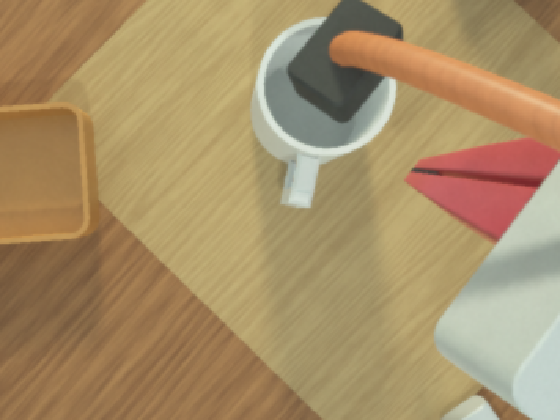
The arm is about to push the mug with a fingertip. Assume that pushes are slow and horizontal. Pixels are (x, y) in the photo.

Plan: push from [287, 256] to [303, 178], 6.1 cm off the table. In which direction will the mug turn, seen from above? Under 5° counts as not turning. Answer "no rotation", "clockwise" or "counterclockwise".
no rotation
